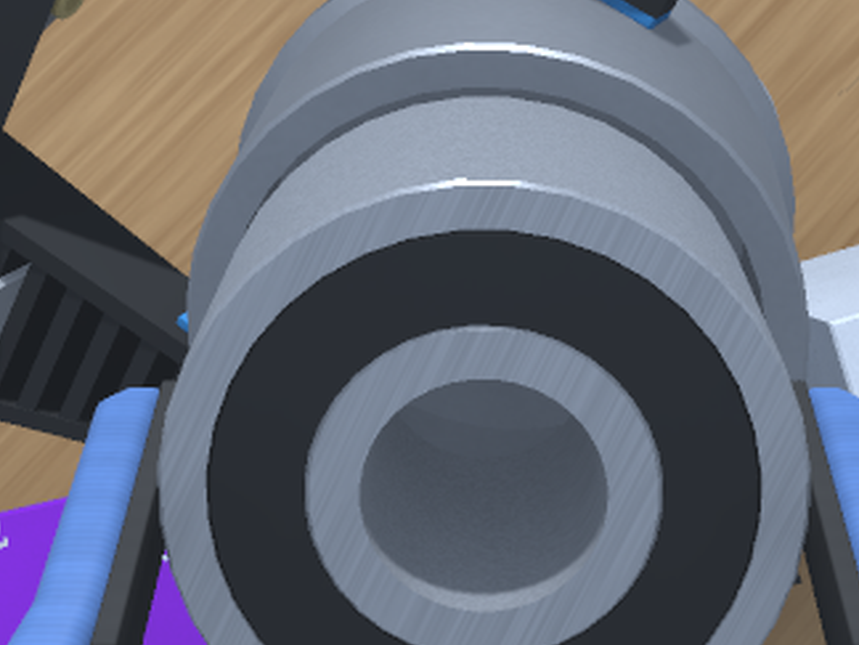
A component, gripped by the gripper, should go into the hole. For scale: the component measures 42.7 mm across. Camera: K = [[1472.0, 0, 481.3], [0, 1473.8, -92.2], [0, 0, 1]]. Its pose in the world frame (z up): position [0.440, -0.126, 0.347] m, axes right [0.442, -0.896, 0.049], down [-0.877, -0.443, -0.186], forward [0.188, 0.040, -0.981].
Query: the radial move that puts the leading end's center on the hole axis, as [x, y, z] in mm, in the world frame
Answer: [0.1, -0.3, 0.0]
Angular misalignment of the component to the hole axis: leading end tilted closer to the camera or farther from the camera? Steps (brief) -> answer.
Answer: If it were straight, the component would be seen about 32° from end-on
It's seen about 25° from end-on
Its rear end leans 32 - 25 = 7° closer to the camera, so its leading end points farther from the camera
Answer: farther
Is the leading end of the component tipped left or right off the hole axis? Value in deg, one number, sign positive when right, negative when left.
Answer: -3
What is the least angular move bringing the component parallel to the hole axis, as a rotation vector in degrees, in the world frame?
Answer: [-1, -8, -1]
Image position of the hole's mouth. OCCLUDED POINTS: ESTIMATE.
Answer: (492, 340)
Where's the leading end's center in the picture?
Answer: (484, 361)
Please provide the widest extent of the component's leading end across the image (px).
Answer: 543 px
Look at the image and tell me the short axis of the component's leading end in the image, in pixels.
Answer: 512 px
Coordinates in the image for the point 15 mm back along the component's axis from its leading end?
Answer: (483, 459)
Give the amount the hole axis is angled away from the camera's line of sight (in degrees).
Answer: 32°
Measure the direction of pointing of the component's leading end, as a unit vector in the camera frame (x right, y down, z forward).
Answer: [0.01, -0.14, 0.99]
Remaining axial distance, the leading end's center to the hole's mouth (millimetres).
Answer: 3.1 mm
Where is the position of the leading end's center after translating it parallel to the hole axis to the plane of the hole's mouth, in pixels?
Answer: (487, 339)
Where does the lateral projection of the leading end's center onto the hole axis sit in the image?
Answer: (489, 361)
